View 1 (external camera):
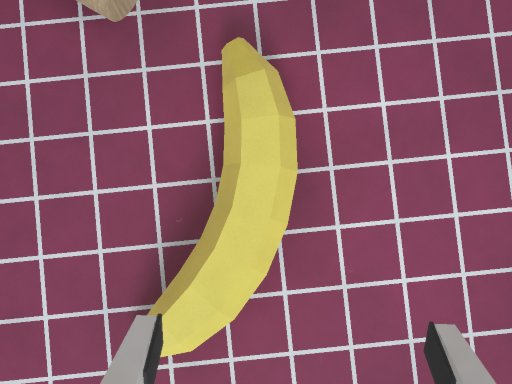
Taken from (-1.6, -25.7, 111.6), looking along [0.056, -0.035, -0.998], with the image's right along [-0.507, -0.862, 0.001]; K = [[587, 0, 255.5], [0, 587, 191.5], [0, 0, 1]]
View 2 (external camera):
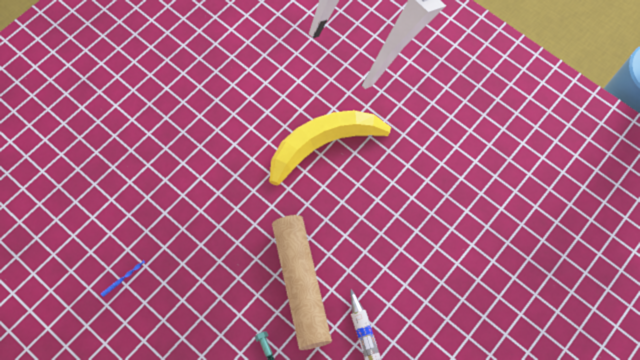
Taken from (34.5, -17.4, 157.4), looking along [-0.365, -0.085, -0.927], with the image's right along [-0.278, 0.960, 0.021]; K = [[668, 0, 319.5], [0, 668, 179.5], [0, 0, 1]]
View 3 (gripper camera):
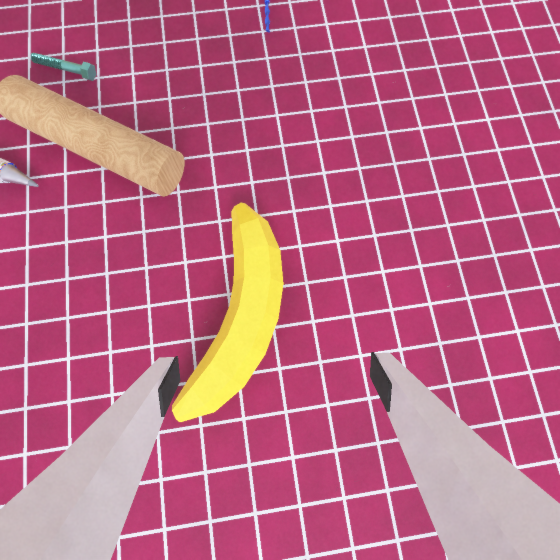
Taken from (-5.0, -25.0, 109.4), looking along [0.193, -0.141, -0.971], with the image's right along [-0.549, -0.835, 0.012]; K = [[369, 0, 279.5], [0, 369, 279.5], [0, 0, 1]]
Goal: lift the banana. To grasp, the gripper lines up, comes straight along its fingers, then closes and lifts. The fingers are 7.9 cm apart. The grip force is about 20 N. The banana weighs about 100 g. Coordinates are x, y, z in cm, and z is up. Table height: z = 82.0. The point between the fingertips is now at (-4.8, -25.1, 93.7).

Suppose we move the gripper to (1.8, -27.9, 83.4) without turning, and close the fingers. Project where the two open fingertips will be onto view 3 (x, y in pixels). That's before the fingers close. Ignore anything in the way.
(202, 269) and (310, 267)

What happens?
It's held firmly, and lifts cleanly.

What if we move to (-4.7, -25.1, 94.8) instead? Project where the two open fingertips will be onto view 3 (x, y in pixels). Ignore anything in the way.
(170, 365) and (375, 361)

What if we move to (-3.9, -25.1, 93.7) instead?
(168, 349) and (357, 345)

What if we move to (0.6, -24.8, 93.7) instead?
(111, 266) and (291, 263)

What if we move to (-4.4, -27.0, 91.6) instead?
(221, 338) and (386, 335)
